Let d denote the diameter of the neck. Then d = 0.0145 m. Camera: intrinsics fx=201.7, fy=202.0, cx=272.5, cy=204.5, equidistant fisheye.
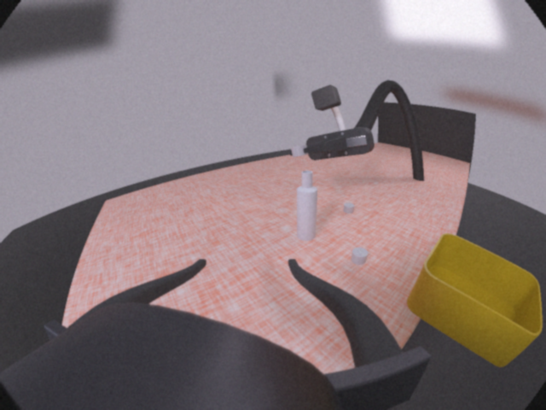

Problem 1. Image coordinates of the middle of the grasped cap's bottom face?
(300, 155)
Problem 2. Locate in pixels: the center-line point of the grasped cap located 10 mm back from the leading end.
(299, 148)
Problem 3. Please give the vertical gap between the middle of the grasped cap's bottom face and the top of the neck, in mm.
20.6 mm
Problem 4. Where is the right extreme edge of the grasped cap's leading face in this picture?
(308, 154)
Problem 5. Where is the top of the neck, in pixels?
(307, 171)
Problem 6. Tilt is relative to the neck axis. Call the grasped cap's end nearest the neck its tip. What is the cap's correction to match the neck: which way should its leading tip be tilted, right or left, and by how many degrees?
Left, 11 degrees
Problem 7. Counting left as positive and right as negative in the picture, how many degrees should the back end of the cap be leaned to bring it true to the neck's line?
-11°
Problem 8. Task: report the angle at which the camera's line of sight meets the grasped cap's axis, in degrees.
89°
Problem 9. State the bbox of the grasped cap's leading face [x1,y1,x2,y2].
[293, 154, 308, 157]
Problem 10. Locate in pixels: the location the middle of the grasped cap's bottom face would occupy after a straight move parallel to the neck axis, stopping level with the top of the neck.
(300, 170)
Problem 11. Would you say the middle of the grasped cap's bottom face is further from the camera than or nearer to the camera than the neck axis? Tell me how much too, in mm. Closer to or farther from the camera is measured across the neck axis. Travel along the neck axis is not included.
Can't tell exactly from this view: somewhere between 3.0 mm nearer and 18.0 mm further. A closer look or another angle would help.
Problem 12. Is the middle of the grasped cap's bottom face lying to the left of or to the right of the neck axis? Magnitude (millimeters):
left, 8.2 mm
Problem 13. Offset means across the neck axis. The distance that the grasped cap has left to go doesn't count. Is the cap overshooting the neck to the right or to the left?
left
